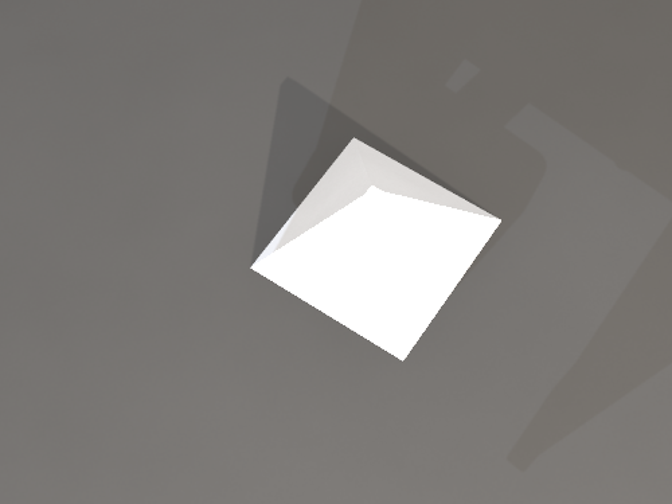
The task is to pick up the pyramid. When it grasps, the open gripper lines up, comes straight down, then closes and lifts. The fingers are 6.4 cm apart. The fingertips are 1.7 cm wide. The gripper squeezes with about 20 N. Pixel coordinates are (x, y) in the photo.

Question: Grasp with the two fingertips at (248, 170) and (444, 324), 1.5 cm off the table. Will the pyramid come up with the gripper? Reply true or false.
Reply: false
